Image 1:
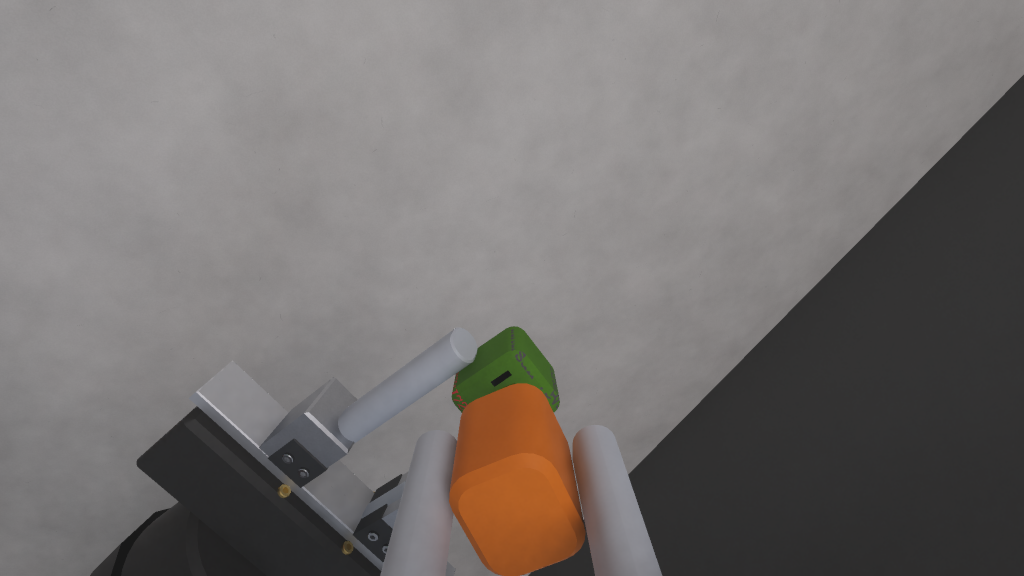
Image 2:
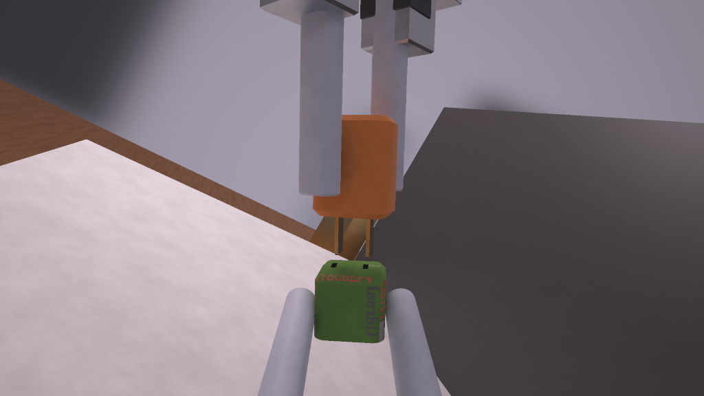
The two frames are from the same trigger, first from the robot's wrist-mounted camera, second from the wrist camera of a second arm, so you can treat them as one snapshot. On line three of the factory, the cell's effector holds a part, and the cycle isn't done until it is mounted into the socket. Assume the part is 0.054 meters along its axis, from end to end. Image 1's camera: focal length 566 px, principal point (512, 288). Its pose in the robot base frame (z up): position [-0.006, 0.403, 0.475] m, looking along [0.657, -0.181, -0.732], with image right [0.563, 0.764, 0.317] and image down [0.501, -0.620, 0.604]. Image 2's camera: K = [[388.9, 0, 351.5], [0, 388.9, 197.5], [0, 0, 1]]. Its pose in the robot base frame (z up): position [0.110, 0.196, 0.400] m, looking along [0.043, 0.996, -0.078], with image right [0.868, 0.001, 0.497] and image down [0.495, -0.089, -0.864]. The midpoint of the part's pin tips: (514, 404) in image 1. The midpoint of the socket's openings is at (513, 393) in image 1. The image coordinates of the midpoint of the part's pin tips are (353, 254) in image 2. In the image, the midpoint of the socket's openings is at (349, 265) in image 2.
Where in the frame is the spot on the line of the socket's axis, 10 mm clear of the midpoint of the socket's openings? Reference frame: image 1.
(513, 408)

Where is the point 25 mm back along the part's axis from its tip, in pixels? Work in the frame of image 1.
(515, 450)

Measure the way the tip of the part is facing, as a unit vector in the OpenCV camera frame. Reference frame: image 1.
[-0.01, -0.29, 0.96]

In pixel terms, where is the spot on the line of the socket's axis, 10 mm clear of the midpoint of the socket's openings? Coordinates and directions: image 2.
(350, 241)

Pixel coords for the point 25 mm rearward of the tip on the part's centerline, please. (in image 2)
(355, 192)

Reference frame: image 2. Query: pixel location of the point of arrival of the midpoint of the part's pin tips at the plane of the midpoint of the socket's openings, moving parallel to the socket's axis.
(353, 266)

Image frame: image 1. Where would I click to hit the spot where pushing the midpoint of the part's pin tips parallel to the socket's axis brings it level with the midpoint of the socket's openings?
(514, 397)

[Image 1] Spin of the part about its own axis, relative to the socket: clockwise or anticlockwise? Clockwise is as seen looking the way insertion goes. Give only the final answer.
clockwise

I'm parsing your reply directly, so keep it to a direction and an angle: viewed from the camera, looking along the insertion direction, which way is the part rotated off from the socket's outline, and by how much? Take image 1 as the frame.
clockwise 12°

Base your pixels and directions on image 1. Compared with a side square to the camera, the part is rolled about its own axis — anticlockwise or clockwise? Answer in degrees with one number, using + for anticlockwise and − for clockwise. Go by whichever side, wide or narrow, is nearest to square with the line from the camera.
23

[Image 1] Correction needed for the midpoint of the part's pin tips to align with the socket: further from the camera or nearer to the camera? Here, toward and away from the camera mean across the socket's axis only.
nearer

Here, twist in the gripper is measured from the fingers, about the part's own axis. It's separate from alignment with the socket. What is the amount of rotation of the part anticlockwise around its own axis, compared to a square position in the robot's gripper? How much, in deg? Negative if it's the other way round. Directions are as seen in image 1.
23

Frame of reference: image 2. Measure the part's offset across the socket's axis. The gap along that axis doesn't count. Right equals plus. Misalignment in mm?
1.4 mm

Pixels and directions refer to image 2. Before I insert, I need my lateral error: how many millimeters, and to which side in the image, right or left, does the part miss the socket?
1.4 mm, right
